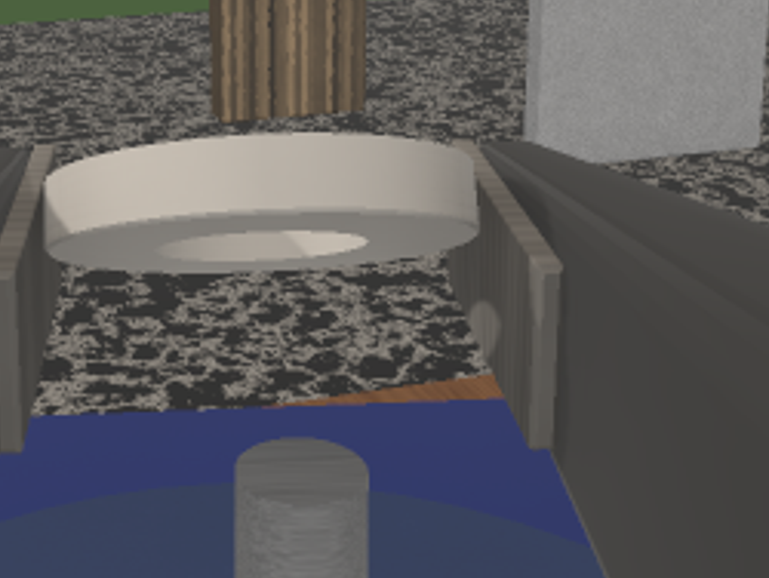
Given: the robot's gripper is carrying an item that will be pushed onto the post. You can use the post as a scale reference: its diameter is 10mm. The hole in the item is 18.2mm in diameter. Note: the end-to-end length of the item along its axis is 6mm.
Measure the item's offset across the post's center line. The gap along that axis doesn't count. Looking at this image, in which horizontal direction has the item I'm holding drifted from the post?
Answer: To the left.

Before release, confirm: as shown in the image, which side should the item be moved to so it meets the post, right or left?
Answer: Right

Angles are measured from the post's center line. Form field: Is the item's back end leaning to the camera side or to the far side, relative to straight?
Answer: The back end leans 28° to the far side.

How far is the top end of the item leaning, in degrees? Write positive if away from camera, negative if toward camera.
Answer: +28°

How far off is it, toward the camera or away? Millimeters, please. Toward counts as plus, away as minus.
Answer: -17.7 mm

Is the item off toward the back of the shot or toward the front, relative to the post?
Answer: Toward the back

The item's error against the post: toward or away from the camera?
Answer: Away

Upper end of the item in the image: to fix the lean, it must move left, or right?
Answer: right
